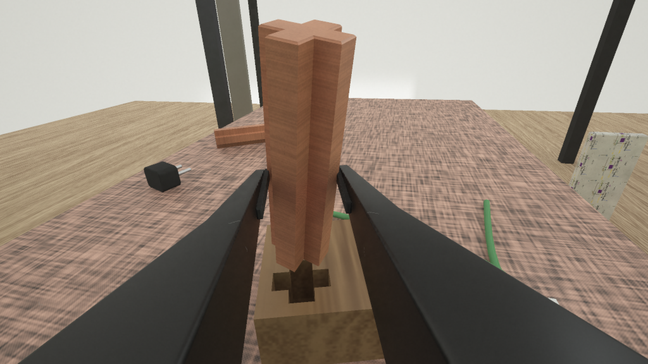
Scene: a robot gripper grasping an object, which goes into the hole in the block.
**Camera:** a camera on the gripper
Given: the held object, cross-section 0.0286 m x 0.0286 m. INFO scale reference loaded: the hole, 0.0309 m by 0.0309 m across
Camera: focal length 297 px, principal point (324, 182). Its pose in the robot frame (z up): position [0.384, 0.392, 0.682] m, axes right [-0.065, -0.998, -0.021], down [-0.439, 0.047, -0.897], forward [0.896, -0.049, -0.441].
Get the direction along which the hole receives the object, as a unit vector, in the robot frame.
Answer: [0.00, 0.00, -1.00]

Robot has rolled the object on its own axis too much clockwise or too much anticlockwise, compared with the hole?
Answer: clockwise

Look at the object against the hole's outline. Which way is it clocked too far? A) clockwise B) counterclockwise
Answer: A

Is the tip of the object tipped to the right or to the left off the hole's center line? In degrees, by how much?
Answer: left, 4°

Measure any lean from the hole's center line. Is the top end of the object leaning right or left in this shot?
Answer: Right.

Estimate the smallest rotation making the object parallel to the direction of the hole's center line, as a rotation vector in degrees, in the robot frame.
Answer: [-4, 14, 0]

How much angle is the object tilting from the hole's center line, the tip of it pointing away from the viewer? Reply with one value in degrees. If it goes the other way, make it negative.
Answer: 14

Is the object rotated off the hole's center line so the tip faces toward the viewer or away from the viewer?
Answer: away

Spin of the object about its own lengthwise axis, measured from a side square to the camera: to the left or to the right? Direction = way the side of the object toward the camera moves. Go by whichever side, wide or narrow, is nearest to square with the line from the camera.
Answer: left

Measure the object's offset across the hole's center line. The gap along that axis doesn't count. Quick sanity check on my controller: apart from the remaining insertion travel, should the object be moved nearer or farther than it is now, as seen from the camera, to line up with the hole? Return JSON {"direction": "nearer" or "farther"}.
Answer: {"direction": "nearer"}

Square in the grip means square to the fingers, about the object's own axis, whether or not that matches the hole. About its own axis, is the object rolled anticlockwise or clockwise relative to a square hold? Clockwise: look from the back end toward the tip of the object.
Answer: clockwise

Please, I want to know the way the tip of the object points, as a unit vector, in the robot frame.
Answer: [0.24, 0.08, -0.97]
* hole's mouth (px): (301, 279)
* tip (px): (299, 248)
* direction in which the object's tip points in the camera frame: [-0.07, 0.77, 0.64]
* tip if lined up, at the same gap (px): (299, 257)
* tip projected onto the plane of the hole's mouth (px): (301, 270)
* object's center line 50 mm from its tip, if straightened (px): (293, 162)
